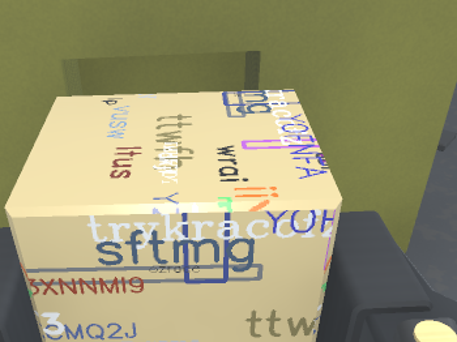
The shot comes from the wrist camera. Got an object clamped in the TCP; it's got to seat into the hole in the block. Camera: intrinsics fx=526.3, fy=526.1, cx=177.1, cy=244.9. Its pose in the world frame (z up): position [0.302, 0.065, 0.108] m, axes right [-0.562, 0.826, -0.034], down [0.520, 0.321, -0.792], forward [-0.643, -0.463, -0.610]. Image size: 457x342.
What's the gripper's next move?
Swing the object's rear end 2.0° to the right, pivoting on its leading end. Move the object 3 mm to the left and 1 mm away from the viewer. Then push it straight in.

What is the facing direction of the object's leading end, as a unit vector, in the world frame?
[-0.83, -0.56, 0.01]

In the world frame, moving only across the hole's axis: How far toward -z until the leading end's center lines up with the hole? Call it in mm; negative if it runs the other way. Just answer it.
1

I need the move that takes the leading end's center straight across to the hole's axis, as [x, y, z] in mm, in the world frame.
[1.5, -2.1, -1.2]

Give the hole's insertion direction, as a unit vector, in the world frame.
[-0.81, -0.59, 0.00]

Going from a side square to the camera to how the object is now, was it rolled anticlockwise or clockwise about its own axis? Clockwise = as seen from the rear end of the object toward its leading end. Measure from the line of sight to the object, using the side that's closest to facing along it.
Anticlockwise

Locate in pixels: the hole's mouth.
[165, 146]

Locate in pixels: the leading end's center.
[178, 191]

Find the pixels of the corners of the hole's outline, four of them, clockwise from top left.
[60, 59], [260, 50], [250, 216], [87, 223]

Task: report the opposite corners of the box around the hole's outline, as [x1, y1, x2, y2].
[60, 50, 260, 223]

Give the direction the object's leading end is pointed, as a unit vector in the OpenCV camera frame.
[0.00, -0.62, 0.79]

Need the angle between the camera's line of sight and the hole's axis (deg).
26.8°

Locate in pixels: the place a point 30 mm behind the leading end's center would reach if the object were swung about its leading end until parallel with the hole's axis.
[184, 286]

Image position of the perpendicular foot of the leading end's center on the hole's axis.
[166, 196]

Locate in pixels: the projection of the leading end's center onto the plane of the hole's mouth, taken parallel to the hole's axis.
[175, 141]
